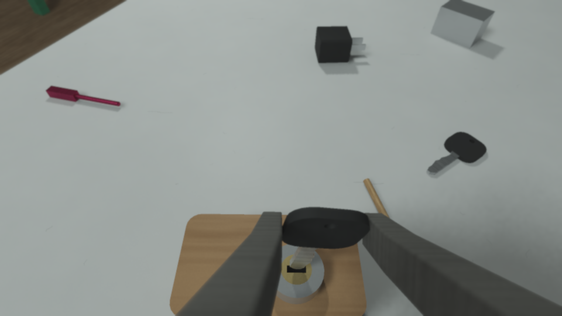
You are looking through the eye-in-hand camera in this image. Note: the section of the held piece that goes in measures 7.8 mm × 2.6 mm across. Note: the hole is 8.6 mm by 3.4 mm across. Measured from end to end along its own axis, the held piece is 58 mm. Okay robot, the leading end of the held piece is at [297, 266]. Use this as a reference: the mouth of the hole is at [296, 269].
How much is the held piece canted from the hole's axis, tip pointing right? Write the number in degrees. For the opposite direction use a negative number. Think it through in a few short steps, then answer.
Tip at [297, 266]
50 mm back along its center line: [328, 223]
If it were straight, that would be at [304, 206]
The difference has a component of 25.0 px right
At about 3.12 px/mm, that's 25.0 / 3.12 = 8.0 mm
Its top leans asin(8.0 / 50) = 9° that way, so its tip points left
=> -9
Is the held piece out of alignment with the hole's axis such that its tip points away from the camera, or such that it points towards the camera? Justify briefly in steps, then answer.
Tip at [297, 266]
50 mm back along its center line: [328, 223]
If it were straight, that would be at [304, 206]
The difference has a component of 12.6 px towards the camera
At about 2.7 px/mm, that's 12.6 / 2.7 = 4.7 mm
Its top leans asin(4.7 / 50) = 5° that way, so its tip points away from the camera
=> away
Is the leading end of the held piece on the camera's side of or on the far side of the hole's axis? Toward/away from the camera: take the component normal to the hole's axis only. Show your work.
Tip at [297, 266], hole at [296, 269]
Gap along the axis ≈ 1.3 mm
Pushed straight in, it lands at [297, 267]
Its miss has a component of 1.8 px away from the camera
Scale that way ≈ 2.19 px/mm
Offset = 1.8 / 2.19 = 0.8 mm
=> far side
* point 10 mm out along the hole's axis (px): [297, 260]
